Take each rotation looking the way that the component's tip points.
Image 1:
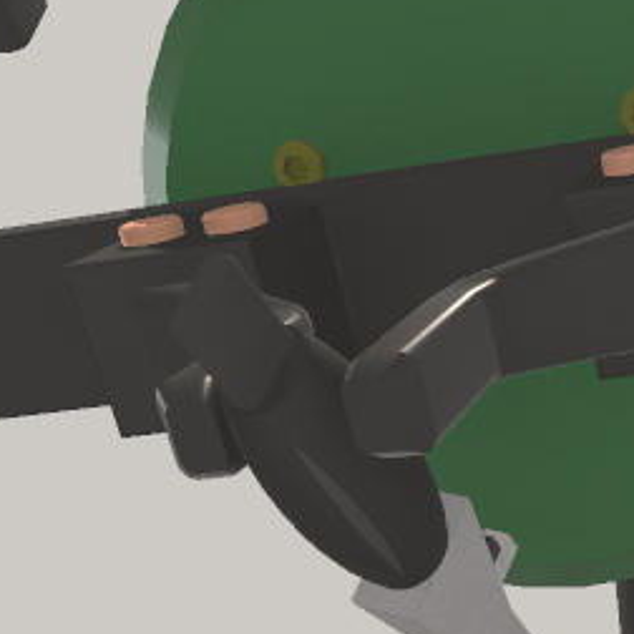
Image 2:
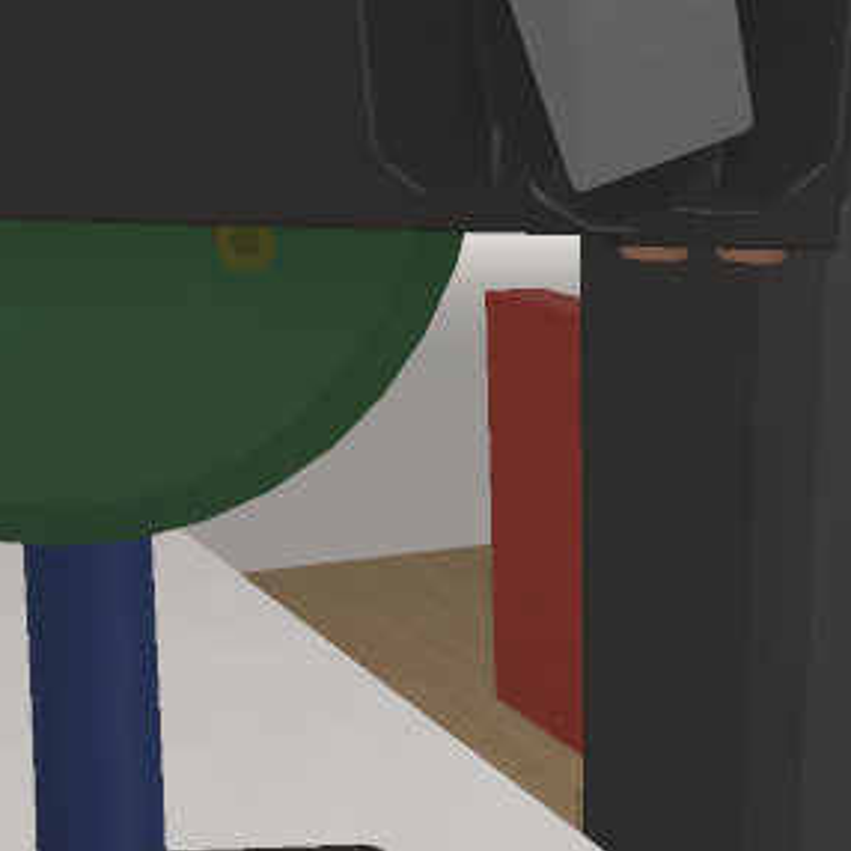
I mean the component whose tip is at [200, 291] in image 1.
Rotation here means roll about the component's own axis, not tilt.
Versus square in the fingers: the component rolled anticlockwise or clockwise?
anticlockwise

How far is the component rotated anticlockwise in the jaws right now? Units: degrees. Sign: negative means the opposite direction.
19.4

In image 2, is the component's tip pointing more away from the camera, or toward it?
away
